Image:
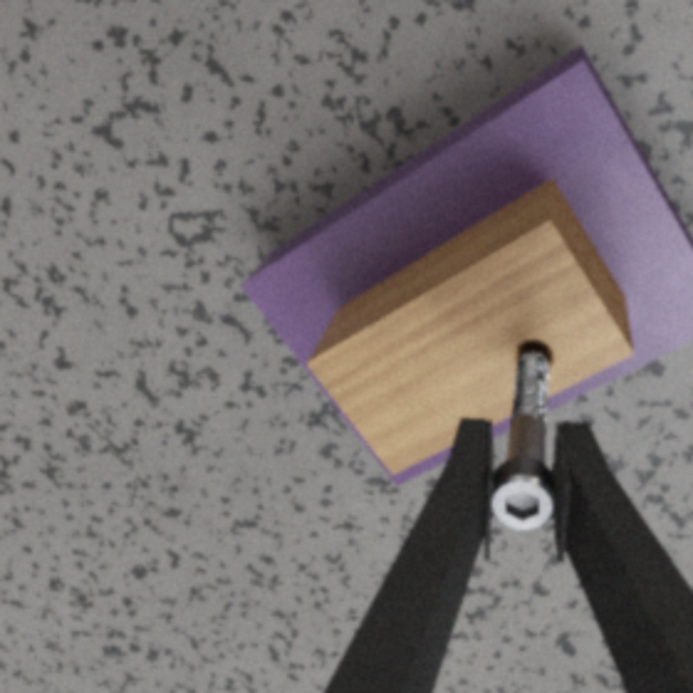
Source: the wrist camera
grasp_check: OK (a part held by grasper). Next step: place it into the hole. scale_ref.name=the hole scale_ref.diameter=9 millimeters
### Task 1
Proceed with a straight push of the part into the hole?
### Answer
Yes. It's lined up and straight, so slide it straight in.
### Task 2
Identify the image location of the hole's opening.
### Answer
[533, 357]
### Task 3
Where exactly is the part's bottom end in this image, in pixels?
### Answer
[532, 366]
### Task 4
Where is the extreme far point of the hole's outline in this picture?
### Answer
[532, 373]
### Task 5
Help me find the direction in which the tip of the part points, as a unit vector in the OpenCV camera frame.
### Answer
[0.16, -0.46, 0.87]
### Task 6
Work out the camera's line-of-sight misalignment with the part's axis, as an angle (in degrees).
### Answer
27°
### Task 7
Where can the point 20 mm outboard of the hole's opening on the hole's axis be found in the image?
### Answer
[530, 396]
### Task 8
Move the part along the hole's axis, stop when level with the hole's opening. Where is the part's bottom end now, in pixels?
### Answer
[533, 356]
